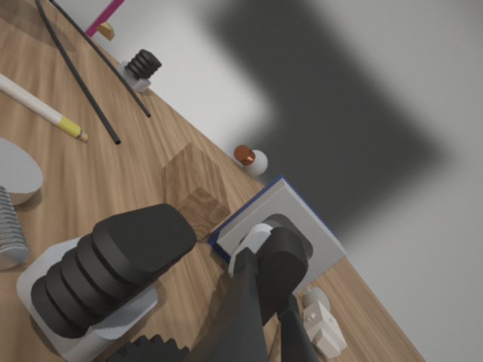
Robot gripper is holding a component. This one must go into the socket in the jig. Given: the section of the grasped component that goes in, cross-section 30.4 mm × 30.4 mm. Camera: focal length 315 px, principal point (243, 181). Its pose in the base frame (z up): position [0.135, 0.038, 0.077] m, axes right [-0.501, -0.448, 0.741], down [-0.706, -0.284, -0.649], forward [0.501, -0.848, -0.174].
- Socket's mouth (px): (275, 249)
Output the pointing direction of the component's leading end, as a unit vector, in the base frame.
[0.60, -0.80, 0.00]
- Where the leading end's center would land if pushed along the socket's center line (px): (265, 247)
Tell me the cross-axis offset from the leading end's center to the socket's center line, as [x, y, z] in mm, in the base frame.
[-3.5, -2.7, 3.5]
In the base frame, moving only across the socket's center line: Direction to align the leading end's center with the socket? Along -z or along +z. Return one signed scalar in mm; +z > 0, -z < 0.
3.5
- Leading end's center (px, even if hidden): (266, 256)
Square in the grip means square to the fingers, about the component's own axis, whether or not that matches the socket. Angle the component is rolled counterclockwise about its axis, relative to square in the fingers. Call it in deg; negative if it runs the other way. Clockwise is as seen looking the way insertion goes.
13
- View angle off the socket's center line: 24 deg
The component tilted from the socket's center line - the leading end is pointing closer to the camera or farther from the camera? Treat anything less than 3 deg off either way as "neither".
neither
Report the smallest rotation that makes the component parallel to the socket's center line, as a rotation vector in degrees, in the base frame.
[0, 0, 1]
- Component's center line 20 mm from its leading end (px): (266, 274)
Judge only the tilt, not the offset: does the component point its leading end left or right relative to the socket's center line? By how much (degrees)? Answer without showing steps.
1 deg right
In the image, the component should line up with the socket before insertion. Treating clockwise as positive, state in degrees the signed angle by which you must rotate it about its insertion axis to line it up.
+13°
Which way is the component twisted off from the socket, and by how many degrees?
Counterclockwise, 13°
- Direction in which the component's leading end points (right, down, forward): [0.06, -0.19, 0.98]
